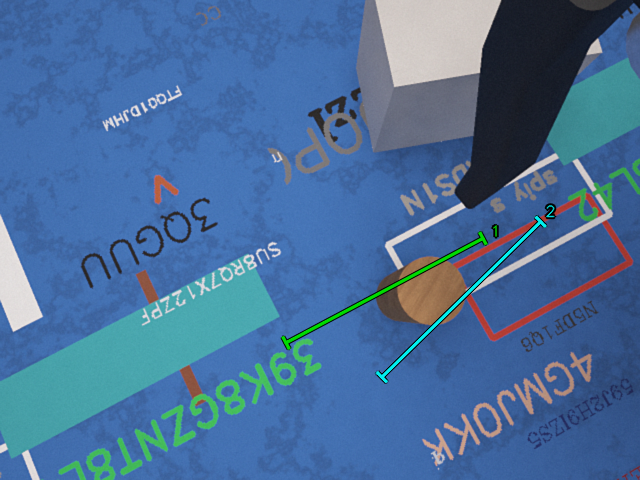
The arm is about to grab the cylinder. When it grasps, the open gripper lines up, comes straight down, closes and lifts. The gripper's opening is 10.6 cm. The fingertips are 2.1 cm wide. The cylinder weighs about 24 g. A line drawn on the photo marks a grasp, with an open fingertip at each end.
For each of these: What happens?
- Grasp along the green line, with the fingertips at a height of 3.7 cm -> It's held firmly, and lifts cleanly.
